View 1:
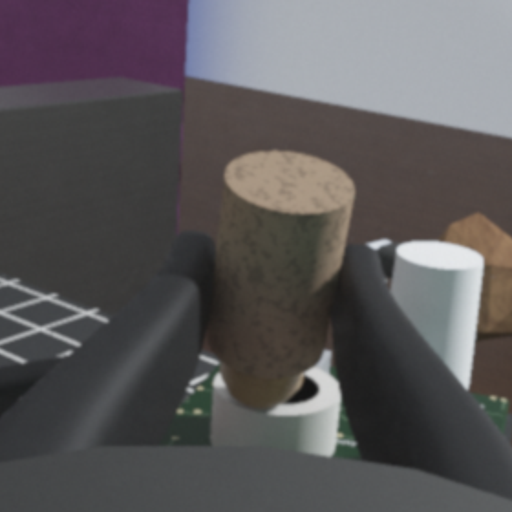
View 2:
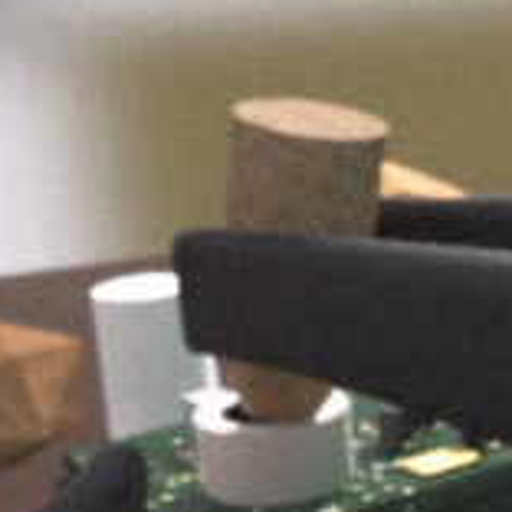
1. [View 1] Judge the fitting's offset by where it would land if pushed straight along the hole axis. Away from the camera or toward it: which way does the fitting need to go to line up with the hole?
away

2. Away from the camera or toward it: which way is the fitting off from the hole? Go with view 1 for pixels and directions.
toward

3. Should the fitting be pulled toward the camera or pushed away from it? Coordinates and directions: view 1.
pushed

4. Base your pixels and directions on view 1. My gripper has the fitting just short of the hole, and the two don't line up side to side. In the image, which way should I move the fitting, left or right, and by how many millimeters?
Right, 3.5 mm

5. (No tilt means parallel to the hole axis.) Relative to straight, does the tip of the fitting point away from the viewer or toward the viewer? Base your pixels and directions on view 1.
away

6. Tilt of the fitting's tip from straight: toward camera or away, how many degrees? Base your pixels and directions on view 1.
Away, 13.7°

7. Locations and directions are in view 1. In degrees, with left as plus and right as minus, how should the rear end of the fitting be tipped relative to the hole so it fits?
+3.3°
